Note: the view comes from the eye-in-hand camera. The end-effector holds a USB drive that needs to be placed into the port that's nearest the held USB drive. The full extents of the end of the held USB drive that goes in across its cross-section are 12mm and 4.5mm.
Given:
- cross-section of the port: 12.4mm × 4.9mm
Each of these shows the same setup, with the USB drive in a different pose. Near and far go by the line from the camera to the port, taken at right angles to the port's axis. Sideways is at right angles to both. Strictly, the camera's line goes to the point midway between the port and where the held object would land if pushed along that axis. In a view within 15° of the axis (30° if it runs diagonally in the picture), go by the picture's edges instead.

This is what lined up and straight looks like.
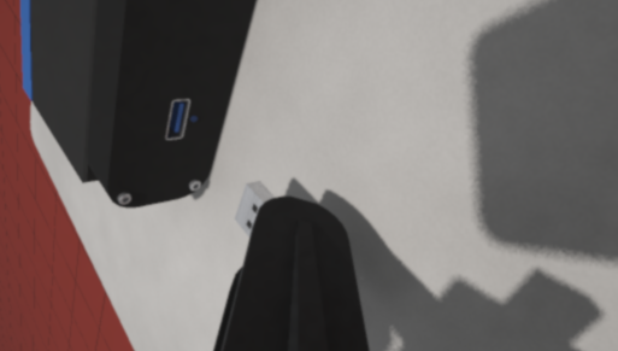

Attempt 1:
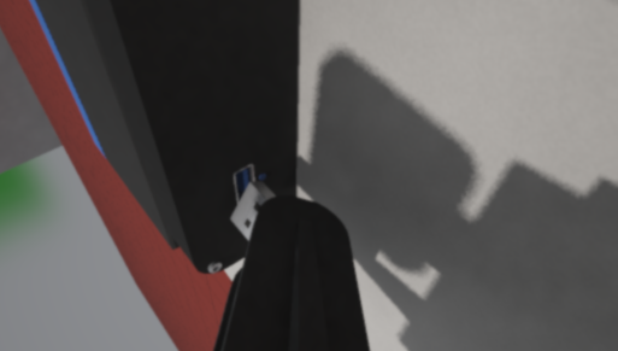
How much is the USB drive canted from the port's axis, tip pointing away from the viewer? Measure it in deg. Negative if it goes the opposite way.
-0.4

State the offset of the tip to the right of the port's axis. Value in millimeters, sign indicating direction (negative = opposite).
-2.3

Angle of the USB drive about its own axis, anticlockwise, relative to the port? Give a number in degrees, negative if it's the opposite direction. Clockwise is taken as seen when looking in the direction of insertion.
-35.1

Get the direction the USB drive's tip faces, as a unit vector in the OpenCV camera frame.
[-0.60, -0.65, 0.46]
